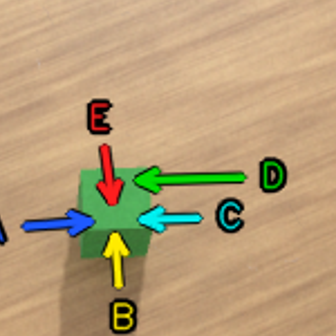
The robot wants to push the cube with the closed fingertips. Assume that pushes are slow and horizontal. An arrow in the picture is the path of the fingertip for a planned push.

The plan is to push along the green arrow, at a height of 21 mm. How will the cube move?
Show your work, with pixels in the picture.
The push goes from (241, 177) to (138, 180).
In the picture, it goes mostly left.
The center of mass is at (113, 213). Projected to the push's height, it's at (115, 203).
The push's line passes above the center of mass.
Pushing left, above the center of mass, turns it counterclockwise.
Answer: It slides, and turns counterclockwise by about 25° (seen from above).
